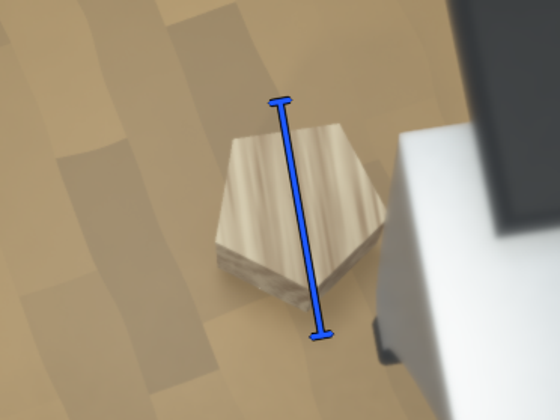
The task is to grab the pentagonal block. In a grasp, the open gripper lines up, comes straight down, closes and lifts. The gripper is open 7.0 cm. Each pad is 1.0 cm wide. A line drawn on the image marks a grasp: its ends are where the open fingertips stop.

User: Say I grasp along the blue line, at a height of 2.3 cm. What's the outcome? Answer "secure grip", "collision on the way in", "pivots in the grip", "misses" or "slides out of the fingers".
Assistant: secure grip
